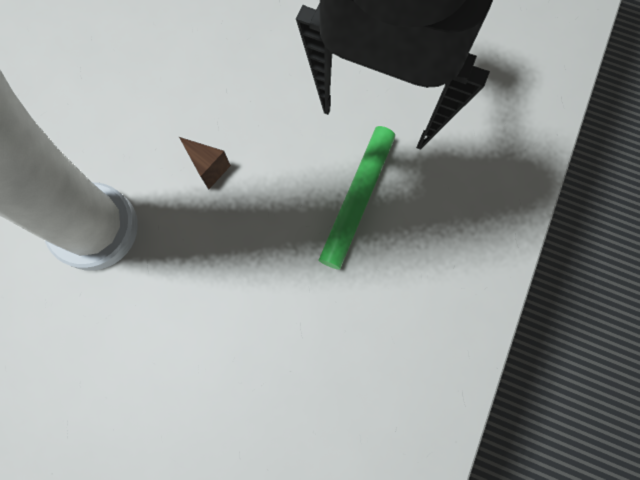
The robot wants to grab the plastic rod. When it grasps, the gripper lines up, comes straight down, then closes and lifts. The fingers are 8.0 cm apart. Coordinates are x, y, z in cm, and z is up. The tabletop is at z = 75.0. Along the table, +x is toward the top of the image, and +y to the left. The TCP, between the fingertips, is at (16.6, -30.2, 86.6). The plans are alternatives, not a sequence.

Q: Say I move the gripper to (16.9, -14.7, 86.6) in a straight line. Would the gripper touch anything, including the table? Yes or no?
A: No

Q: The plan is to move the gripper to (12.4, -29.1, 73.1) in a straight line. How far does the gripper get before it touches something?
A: About 12.3 cm

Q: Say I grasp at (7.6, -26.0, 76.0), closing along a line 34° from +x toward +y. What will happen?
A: It slips out as the fingers close.

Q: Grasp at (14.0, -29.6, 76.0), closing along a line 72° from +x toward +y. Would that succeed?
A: Yes

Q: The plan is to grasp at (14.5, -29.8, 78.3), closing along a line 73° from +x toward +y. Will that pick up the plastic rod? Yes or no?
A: No

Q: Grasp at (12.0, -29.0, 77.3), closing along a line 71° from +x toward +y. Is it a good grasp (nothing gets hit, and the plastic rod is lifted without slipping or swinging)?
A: No.

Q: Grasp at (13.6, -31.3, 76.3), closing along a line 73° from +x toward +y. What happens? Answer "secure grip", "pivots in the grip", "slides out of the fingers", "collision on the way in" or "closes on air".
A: secure grip

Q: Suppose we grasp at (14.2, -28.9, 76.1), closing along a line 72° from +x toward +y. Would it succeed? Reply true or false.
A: true

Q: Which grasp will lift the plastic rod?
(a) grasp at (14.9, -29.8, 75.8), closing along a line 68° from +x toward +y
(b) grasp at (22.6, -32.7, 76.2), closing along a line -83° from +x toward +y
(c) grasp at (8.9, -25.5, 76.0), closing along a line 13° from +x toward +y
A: (a)

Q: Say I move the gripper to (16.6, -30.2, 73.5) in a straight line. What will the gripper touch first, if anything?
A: The table
